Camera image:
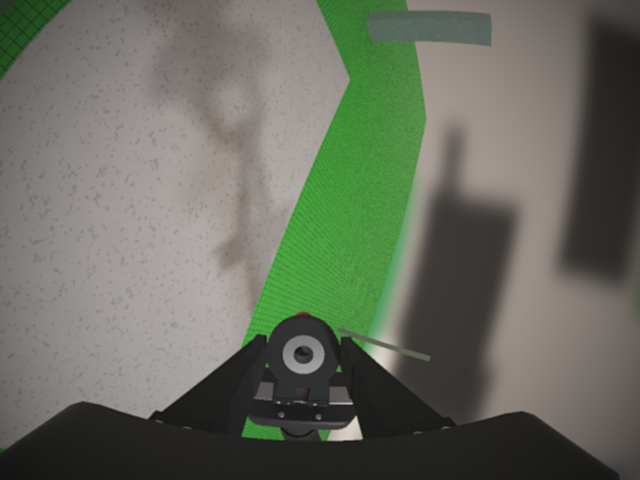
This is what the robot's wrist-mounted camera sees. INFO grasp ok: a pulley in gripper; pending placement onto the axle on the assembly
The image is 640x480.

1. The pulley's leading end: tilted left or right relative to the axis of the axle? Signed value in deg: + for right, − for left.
1

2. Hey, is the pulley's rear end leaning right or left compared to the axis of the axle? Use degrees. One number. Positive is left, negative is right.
1
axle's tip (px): (308, 346)
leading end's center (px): (302, 347)
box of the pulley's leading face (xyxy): [268, 314, 337, 379]
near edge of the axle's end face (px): (307, 339)
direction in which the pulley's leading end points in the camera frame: [-0.08, 0.07, 0.99]
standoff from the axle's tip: 0.14 cm
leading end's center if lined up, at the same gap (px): (309, 347)
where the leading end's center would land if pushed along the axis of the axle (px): (302, 347)
